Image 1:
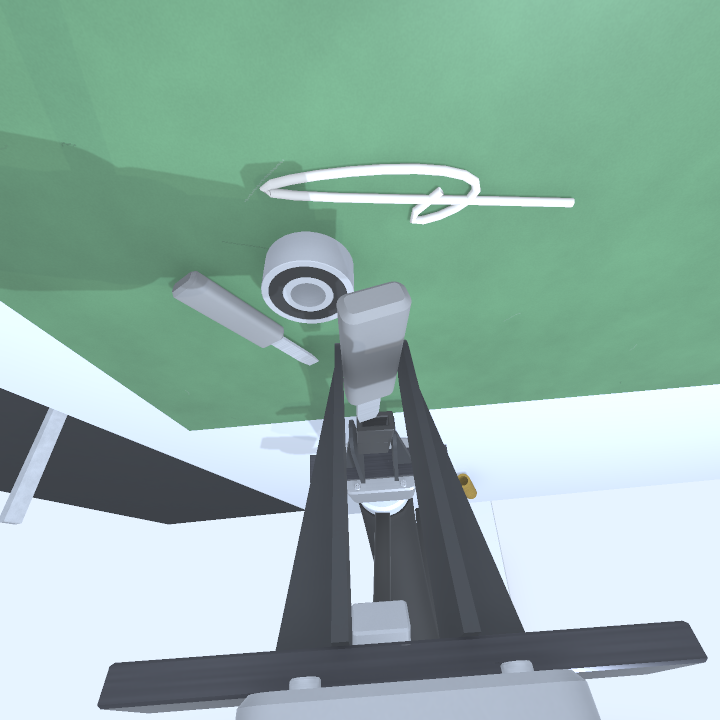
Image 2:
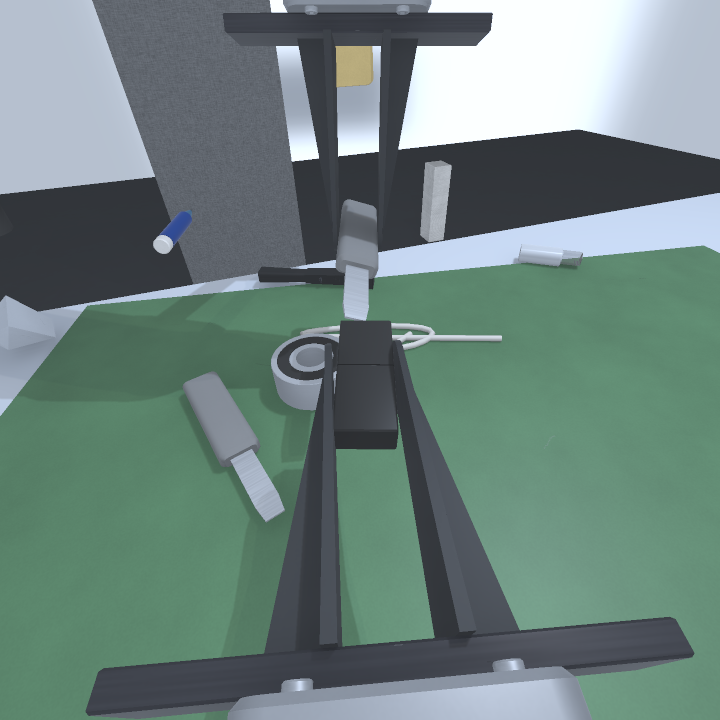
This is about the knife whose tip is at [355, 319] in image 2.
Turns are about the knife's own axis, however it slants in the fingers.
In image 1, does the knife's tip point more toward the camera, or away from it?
Away
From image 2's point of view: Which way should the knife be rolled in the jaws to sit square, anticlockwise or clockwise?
Anticlockwise
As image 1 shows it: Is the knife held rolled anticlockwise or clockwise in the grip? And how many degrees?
Anticlockwise, 16°
